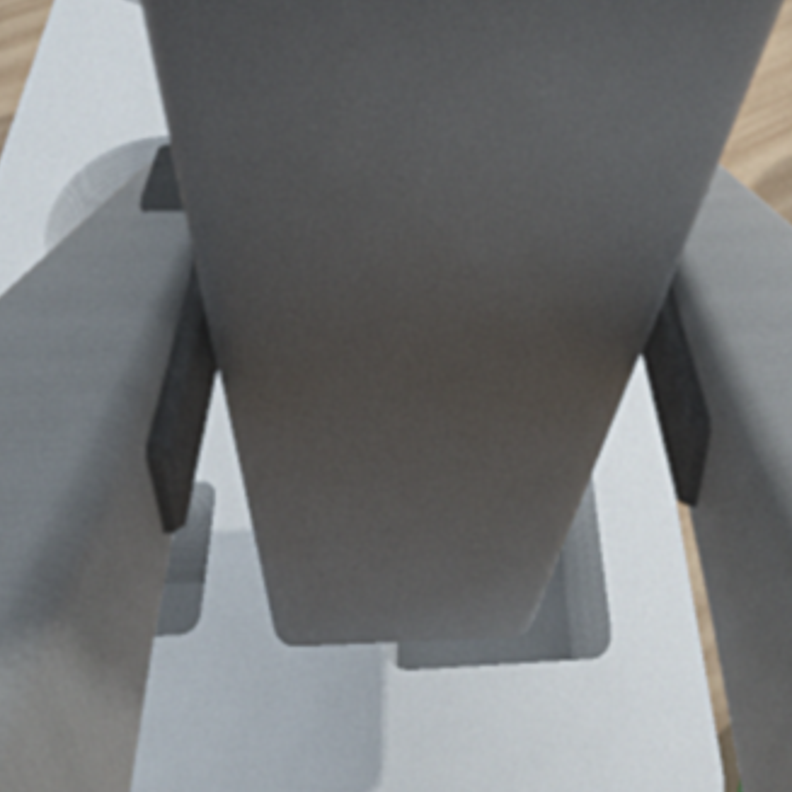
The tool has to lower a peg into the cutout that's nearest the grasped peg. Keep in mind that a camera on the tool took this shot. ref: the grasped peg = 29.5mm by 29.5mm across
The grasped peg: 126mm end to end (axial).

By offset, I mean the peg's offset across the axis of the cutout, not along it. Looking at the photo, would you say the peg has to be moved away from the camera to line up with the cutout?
Yes
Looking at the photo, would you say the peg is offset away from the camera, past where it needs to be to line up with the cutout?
No
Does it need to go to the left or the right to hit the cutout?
right
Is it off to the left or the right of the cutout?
left
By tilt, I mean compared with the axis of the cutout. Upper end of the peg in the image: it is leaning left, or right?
right
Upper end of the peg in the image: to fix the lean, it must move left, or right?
left
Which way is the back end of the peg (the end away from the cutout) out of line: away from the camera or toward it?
Away from the camera
